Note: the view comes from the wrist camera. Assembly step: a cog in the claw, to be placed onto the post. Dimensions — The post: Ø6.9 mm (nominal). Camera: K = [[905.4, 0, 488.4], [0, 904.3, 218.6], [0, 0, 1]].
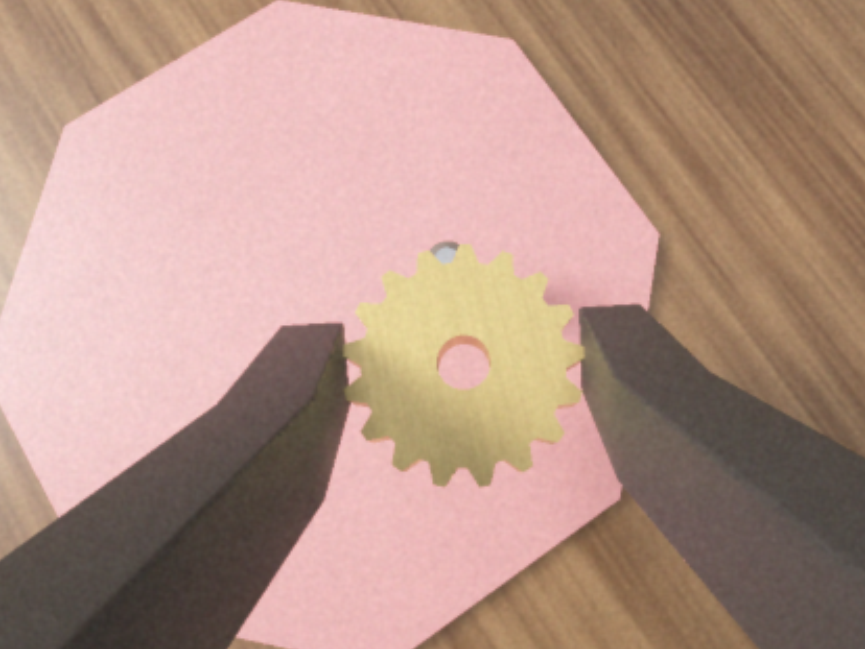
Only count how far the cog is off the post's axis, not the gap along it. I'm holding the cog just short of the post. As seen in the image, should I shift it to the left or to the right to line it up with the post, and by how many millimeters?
To the left, 4 mm

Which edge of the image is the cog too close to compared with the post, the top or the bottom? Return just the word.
bottom

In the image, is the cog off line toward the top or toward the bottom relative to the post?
Toward the bottom
